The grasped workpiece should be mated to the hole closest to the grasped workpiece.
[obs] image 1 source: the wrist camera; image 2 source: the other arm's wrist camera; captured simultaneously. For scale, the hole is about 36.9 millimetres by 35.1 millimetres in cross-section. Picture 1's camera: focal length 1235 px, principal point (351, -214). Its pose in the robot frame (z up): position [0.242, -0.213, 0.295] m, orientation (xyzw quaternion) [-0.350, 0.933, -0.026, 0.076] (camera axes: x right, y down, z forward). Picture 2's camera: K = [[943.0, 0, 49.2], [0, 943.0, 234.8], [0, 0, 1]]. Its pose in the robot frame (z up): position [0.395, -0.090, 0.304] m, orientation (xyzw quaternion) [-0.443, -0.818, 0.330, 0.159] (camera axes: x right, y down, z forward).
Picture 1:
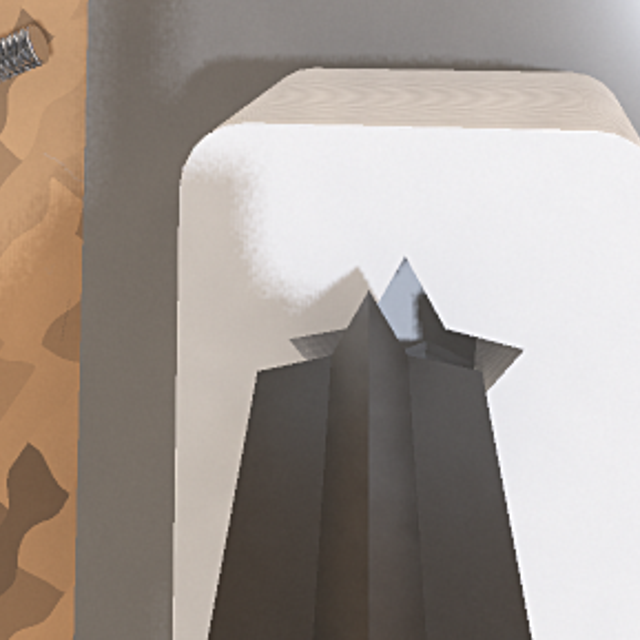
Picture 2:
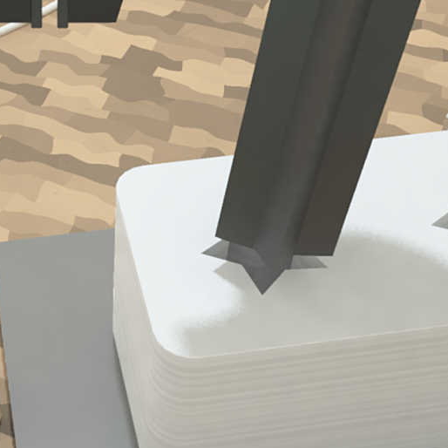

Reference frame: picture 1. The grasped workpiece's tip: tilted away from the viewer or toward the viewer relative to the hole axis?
Toward
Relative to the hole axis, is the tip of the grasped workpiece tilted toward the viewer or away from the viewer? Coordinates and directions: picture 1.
Toward
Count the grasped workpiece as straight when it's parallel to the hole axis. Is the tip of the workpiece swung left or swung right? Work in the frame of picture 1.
It's swung left.
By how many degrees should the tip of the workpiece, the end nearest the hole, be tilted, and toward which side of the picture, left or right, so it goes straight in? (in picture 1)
8° to the right
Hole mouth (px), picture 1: (405, 384)
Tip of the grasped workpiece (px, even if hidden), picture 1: (369, 403)
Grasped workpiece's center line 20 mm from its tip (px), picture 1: (369, 480)
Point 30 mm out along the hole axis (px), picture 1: (386, 470)
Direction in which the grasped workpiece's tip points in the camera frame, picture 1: [0.01, -0.01, 1.00]
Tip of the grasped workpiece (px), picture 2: (272, 237)
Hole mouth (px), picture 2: (264, 245)
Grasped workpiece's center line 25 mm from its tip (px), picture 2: (292, 167)
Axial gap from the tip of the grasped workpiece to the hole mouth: 9 mm
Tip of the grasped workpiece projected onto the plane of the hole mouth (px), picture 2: (268, 257)
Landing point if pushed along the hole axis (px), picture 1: (375, 381)
